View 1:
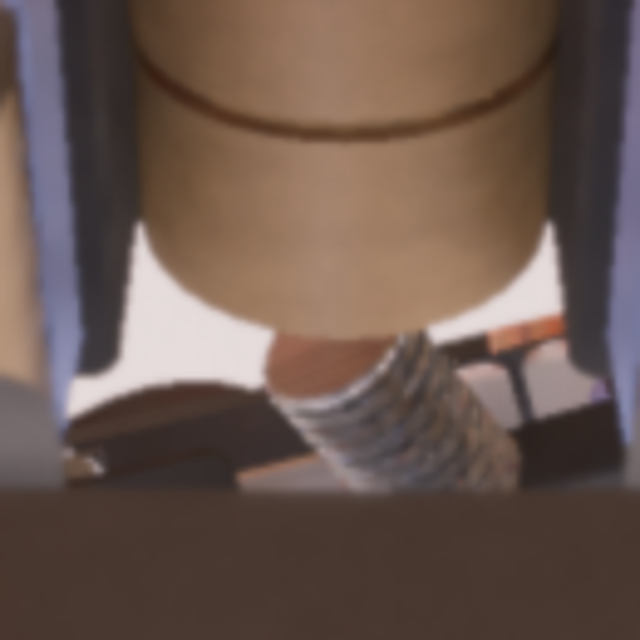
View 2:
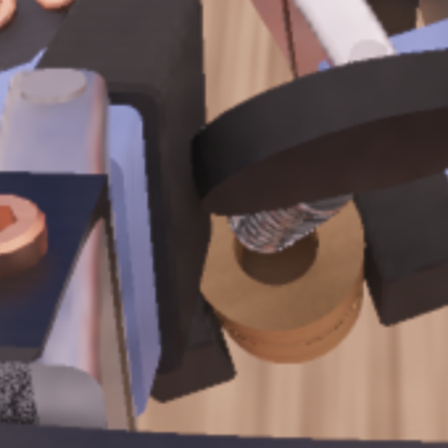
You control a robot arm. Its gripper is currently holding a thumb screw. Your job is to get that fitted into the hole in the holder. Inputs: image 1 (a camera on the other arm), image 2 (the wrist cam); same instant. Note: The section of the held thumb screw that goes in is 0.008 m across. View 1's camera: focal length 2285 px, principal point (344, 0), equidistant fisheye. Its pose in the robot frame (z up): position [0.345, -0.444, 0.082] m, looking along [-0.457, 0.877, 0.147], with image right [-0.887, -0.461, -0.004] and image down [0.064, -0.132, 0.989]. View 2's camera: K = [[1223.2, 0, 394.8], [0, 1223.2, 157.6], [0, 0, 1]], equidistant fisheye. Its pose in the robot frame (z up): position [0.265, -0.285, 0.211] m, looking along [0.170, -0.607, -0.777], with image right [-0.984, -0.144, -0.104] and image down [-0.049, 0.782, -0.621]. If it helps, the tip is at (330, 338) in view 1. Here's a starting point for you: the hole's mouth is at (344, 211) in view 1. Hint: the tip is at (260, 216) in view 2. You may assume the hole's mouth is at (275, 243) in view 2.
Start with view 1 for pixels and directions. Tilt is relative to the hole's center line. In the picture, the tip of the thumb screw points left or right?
left
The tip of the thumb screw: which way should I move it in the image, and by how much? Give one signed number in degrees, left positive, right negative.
-29.3°
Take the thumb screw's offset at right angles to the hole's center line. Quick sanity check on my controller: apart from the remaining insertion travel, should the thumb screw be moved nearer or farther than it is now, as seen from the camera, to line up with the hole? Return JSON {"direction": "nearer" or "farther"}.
{"direction": "farther"}
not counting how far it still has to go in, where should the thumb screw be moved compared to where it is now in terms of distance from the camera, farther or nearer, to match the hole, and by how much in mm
farther, 2 mm
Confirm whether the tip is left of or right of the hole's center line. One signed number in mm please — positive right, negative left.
-1
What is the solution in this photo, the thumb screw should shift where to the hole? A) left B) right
B
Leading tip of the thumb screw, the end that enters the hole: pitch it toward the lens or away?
Away
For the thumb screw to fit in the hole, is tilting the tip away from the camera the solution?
Yes
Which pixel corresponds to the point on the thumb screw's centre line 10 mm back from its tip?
(429, 463)
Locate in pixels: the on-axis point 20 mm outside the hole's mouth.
(344, 529)
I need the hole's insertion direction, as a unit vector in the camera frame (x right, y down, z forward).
[0.00, -0.86, -0.50]
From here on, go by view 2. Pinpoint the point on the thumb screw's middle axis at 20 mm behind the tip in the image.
(358, 146)
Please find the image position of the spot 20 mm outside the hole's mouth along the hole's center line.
(261, 189)
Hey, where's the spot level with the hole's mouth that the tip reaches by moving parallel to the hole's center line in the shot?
(265, 232)
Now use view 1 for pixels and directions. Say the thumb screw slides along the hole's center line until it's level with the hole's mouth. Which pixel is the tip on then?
(329, 231)
